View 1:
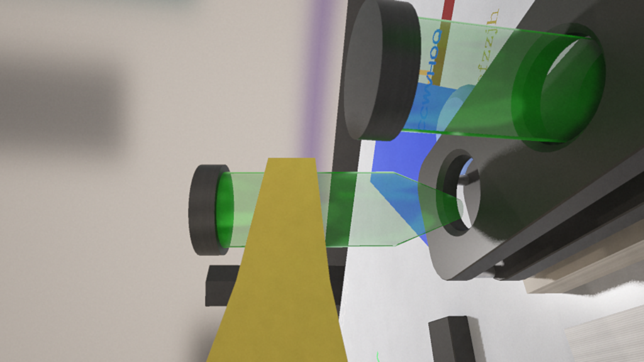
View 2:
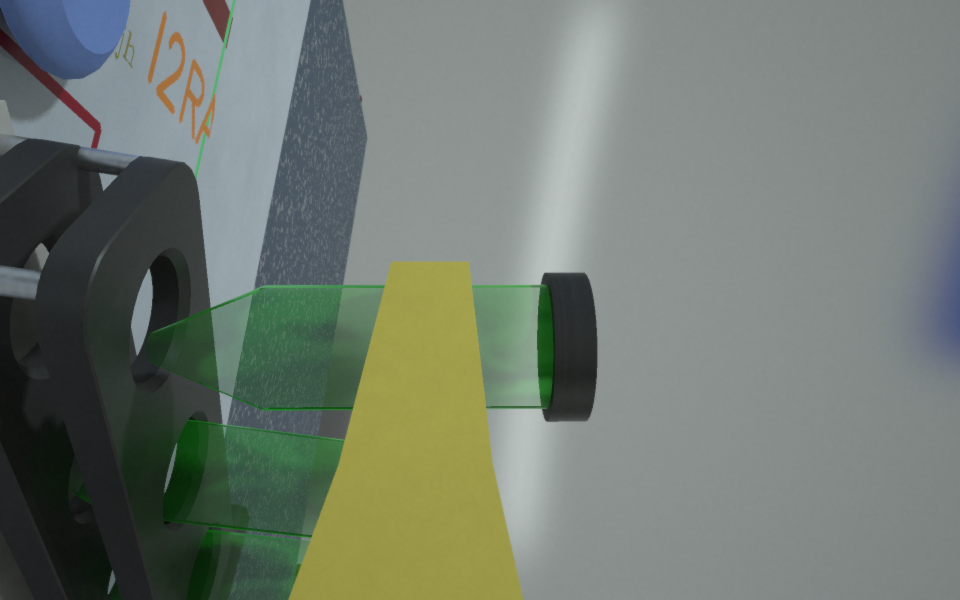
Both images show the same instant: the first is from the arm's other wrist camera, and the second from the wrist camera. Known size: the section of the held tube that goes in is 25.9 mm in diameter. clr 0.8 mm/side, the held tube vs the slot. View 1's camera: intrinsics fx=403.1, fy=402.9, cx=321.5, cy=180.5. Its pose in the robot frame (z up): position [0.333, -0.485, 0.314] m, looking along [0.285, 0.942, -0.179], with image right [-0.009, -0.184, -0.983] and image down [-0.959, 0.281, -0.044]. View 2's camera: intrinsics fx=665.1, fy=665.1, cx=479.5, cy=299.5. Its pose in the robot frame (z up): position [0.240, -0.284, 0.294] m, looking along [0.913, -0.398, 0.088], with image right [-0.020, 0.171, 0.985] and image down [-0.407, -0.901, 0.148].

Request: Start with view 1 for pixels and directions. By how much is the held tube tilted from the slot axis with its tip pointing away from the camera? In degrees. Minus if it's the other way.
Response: -9.1
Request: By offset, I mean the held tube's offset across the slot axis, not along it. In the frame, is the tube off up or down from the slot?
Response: down
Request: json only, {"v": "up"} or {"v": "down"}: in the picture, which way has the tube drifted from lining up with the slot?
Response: {"v": "down"}
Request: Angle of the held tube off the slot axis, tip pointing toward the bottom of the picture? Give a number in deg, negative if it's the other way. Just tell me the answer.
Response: -2.3
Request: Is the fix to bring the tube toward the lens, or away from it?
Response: Away from the lens, 5 mm.
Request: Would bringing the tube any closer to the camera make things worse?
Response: Yes
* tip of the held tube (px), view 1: (460, 208)
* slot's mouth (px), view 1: (455, 192)
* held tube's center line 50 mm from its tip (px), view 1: (316, 209)
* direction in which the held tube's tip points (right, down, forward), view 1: [1.00, 0.00, 0.02]
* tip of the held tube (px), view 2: (153, 347)
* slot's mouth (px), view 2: (163, 320)
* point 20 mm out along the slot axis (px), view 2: (257, 333)
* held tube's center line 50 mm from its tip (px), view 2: (395, 346)
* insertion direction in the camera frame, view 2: [-0.99, -0.15, -0.09]
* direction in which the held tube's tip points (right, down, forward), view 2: [-1.00, 0.00, -0.02]
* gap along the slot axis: 1 mm
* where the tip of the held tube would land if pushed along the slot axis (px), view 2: (150, 347)
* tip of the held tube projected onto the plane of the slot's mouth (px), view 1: (461, 208)
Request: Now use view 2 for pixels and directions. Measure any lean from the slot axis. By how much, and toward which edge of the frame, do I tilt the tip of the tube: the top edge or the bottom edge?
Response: 8.2° toward the top edge
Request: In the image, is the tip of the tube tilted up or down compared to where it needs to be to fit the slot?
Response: down
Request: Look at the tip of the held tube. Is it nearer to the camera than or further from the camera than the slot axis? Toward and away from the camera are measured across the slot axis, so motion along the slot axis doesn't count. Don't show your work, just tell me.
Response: nearer
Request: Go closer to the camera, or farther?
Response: Farther.
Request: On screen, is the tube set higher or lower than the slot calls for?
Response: lower
